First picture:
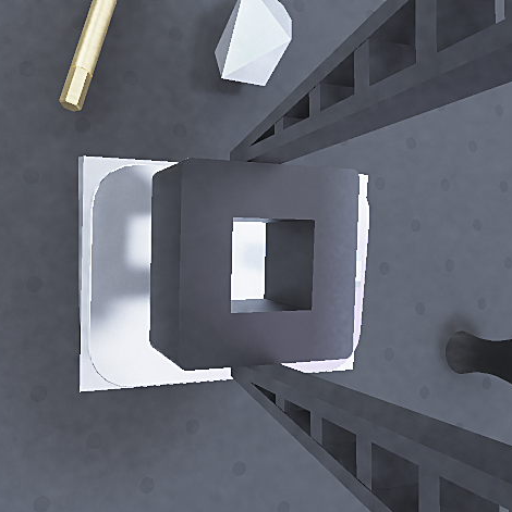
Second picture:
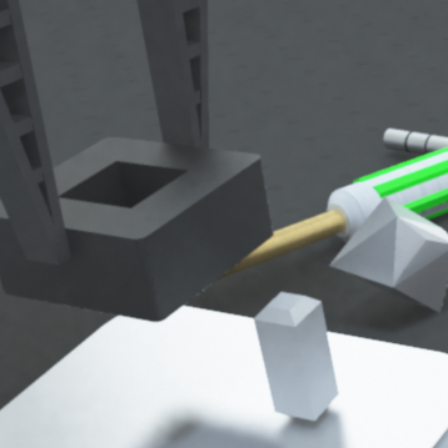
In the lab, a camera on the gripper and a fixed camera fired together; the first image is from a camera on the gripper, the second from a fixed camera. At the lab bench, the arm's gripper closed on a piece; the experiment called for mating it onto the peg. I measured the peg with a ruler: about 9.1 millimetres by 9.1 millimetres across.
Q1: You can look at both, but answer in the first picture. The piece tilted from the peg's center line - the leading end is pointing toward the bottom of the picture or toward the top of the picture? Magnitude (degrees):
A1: 3° down
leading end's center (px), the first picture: x=230, y=260
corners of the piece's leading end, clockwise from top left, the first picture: x=151, y=170, x=305, y=180, x=300, y=340, x=148, y=349
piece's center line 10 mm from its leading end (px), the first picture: x=254, y=263
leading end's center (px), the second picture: x=141, y=263
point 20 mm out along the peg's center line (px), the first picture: x=424, y=282
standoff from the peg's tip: 1.1 mm
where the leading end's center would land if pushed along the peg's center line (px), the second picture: x=143, y=268
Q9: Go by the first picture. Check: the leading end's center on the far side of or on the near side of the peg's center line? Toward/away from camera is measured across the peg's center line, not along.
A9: near side
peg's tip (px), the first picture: x=352, y=271
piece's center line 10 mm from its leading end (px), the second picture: x=131, y=216
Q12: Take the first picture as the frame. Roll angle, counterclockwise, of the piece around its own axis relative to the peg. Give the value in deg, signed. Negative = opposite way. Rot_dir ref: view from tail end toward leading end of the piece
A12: 0
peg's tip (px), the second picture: x=285, y=301
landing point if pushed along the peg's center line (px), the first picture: x=228, y=260
